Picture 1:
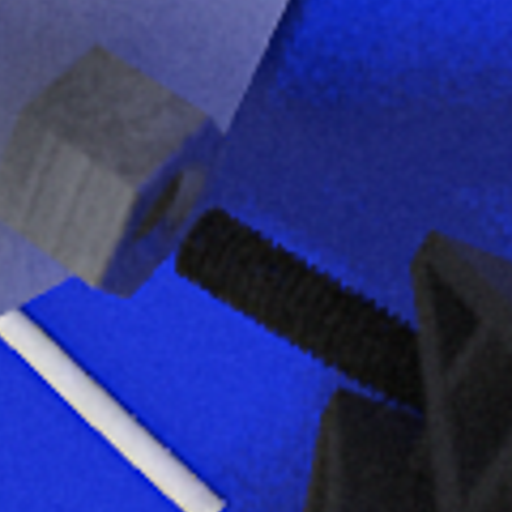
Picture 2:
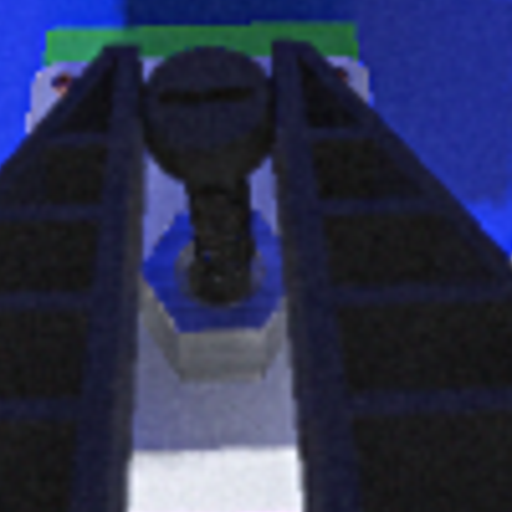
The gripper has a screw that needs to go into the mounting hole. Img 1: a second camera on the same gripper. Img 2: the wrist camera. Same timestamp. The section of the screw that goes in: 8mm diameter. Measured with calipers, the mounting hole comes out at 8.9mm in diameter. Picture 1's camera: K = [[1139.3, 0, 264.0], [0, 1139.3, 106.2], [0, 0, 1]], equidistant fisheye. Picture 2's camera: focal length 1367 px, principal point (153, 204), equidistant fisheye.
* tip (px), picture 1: (196, 239)
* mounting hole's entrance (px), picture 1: (168, 213)
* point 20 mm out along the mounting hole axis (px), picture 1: (341, 328)
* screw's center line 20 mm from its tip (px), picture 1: (373, 347)
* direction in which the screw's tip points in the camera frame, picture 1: [-0.83, -0.46, 0.32]
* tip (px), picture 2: (225, 254)
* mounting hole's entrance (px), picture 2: (219, 269)
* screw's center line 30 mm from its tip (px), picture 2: (209, 123)
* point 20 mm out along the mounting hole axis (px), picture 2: (218, 185)
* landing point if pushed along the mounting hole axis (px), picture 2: (225, 267)
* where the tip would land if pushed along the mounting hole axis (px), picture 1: (167, 219)

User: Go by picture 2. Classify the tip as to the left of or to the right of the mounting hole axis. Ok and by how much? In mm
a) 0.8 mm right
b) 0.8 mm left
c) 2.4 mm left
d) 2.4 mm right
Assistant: a
